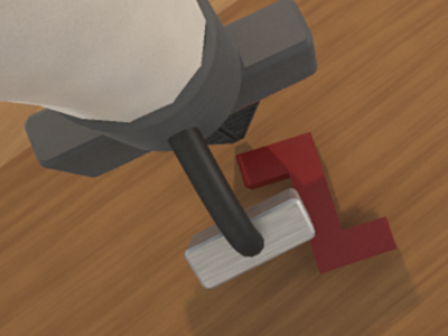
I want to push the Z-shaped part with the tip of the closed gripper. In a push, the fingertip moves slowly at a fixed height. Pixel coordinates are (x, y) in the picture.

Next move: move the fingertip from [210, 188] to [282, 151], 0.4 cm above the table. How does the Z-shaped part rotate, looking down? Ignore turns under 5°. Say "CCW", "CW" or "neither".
CW
